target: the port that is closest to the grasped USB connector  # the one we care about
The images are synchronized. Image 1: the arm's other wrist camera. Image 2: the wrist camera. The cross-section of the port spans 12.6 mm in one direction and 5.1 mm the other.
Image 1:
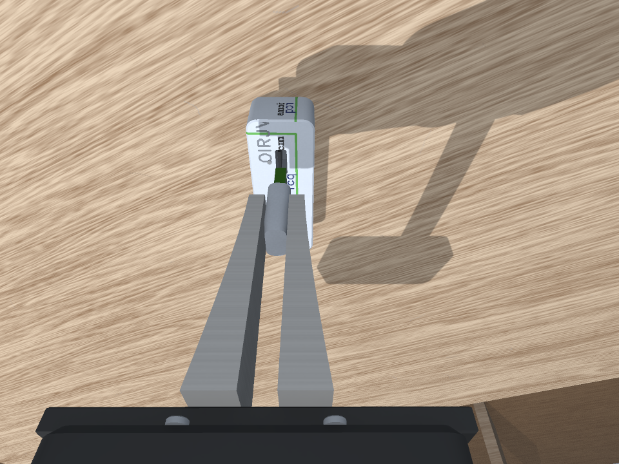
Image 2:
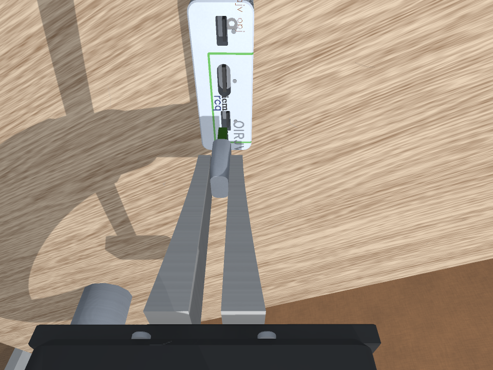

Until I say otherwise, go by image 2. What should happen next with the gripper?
Move the grasped USB connector 0.6 mm to the right and 0.9 mm nearer to the camera. Then push it straight in.
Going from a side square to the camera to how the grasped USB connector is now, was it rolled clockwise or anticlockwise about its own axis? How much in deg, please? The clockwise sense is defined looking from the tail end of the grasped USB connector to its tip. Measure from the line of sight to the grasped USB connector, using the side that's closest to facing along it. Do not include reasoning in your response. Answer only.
6 degrees anticlockwise
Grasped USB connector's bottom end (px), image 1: (281, 179)
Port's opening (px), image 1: (281, 162)
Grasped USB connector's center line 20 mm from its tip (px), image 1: (278, 210)
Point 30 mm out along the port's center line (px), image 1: (277, 205)
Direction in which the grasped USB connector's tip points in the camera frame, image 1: [0.00, -0.70, 0.71]
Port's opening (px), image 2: (225, 121)
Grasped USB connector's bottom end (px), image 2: (223, 136)
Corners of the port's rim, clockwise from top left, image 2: (220, 111), (230, 111), (230, 130), (221, 130)
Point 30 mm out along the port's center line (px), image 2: (223, 155)
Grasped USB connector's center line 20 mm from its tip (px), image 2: (221, 161)
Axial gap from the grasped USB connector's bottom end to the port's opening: 13.7 mm
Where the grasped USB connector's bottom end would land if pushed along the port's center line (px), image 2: (224, 122)
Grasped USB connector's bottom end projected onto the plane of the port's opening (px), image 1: (282, 160)
